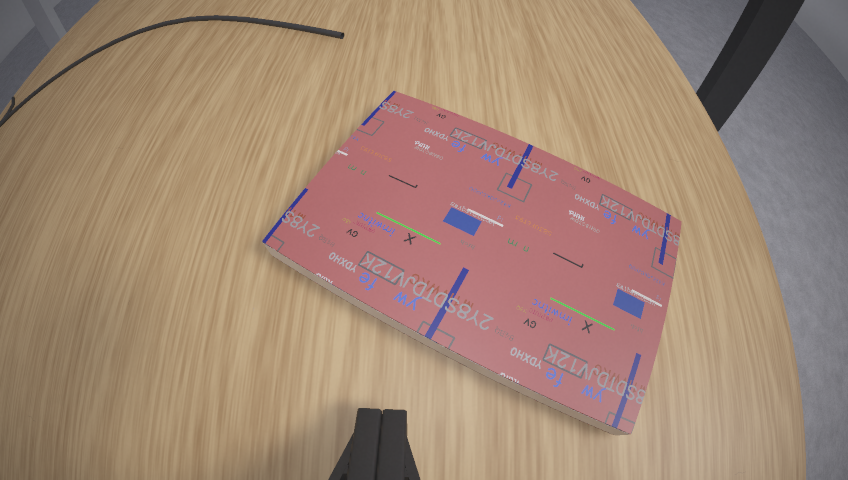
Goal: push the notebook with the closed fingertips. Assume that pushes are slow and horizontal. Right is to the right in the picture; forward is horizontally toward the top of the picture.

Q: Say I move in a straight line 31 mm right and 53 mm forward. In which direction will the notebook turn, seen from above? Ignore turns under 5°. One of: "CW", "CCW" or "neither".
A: neither

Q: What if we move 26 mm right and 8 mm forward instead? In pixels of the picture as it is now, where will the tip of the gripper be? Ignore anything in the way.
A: (466, 395)
